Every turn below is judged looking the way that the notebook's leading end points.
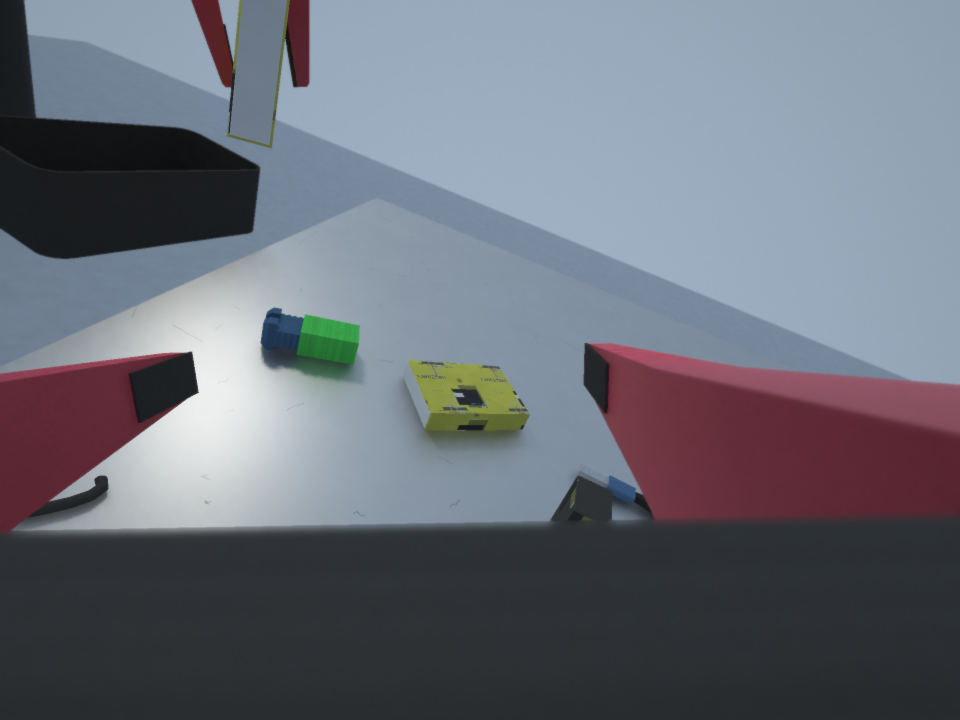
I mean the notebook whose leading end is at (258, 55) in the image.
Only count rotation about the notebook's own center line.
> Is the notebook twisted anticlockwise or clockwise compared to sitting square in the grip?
anticlockwise
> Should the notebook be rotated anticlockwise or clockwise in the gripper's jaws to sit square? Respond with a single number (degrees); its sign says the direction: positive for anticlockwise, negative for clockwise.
-18
